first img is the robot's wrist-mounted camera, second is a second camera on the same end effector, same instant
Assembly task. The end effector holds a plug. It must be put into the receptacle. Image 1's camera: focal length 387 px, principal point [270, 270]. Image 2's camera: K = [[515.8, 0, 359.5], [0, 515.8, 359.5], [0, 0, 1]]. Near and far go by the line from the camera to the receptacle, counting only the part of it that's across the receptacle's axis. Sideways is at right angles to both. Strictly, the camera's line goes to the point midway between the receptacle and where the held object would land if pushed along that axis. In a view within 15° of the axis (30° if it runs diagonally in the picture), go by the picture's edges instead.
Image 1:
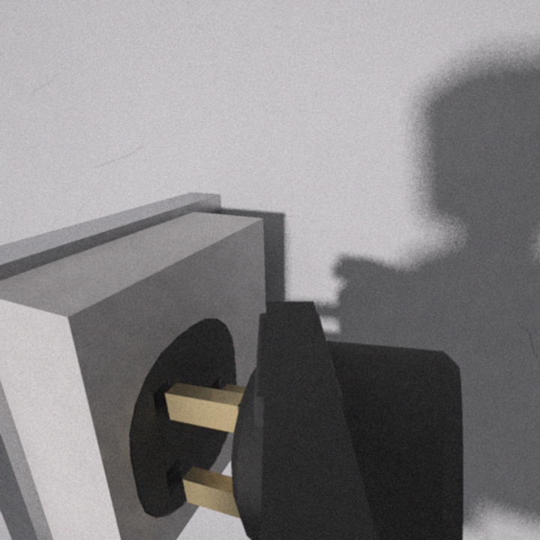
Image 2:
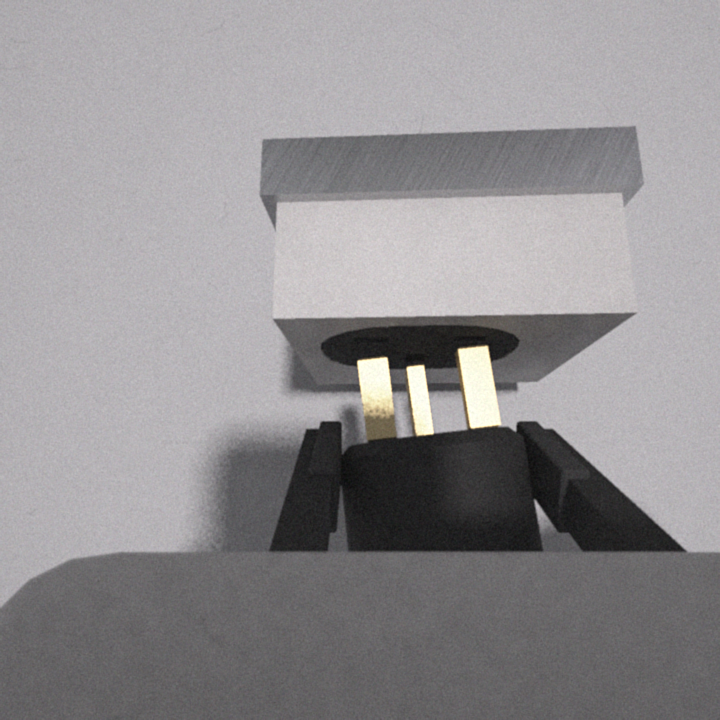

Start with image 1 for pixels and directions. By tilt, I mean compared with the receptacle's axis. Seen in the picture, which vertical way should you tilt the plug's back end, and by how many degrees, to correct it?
Down, 6°
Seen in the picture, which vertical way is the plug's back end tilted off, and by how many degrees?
Up, 6°
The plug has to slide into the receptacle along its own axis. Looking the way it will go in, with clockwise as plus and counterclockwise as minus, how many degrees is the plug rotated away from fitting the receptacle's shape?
+3°
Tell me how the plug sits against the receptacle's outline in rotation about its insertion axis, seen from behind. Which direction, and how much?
Clockwise, 3 degrees
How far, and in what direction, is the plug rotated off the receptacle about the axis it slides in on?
3 degrees clockwise
